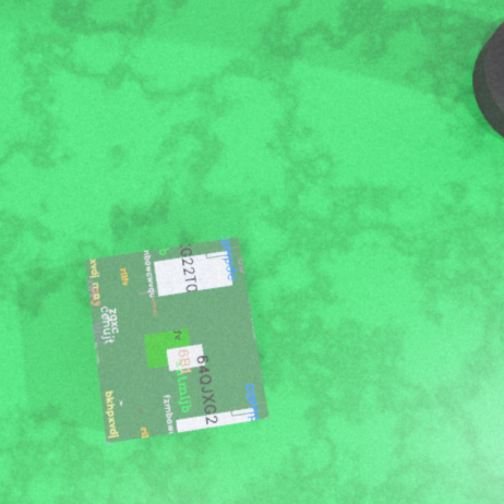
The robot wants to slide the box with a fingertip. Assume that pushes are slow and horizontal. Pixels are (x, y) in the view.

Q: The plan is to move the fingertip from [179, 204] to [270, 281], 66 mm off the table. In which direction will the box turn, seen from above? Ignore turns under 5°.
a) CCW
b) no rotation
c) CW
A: c
